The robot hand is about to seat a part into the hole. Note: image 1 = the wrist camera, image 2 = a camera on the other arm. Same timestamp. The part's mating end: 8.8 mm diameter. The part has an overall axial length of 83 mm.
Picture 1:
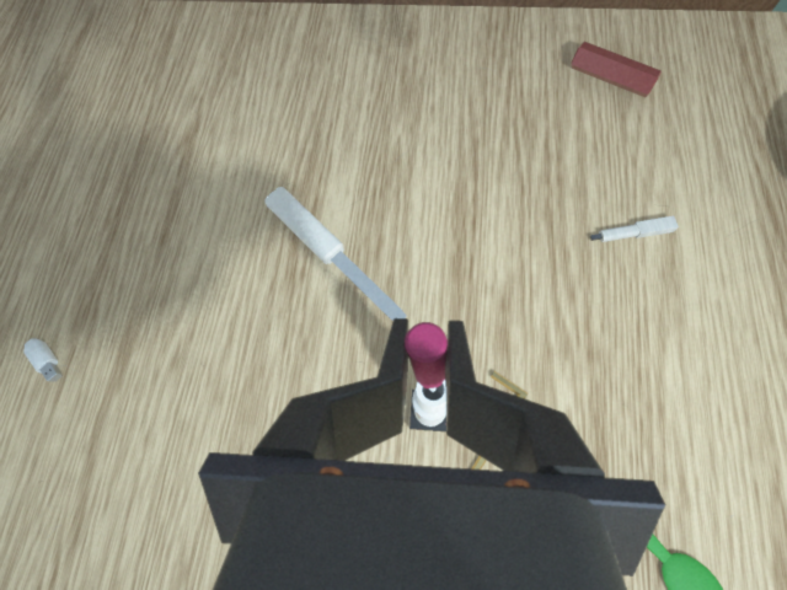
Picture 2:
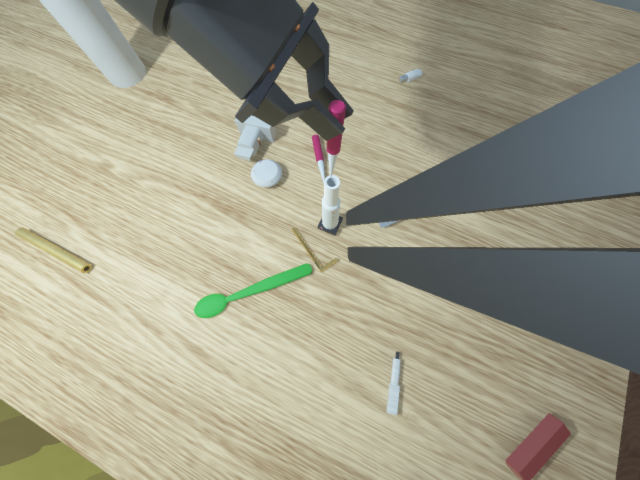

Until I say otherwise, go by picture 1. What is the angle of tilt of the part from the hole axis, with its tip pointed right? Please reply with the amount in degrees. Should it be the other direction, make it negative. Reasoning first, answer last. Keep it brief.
Tip at (432, 389)
50 mm back along its center line: (429, 366)
If it were straight, that would be at (435, 369)
The difference has a component of 6.2 px left
At about 2.98 px/mm, that's 6.2 / 2.98 = 2.1 mm
Its rear end leans asin(2.1 / 50) = 2° that way, so its tip points right
=> 2

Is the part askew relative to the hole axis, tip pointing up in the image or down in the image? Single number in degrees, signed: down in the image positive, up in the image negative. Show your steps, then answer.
Tip at (432, 389)
50 mm back along its center line: (429, 366)
If it were straight, that would be at (435, 369)
The difference has a component of 3.2 px up in the image
At about 2.96 px/mm, that's 3.2 / 2.96 = 1.1 mm
Its rear end leans asin(1.1 / 50) = 1° that way, so its tip points down in the image
=> 1
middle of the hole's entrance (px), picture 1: (433, 389)
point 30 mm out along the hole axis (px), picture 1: (434, 378)
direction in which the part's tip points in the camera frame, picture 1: [0.10, 0.35, 0.93]
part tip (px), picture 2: (330, 176)
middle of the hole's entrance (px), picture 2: (331, 182)
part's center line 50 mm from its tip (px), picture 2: (334, 139)
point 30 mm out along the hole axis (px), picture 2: (332, 164)
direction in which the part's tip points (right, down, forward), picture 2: [-0.02, 0.35, 0.94]
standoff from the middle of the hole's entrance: 9.3 mm
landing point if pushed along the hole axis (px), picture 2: (330, 181)
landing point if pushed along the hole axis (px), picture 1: (432, 392)

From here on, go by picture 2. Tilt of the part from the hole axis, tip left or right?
left

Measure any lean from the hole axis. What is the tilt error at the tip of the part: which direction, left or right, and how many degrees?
Left, 2°
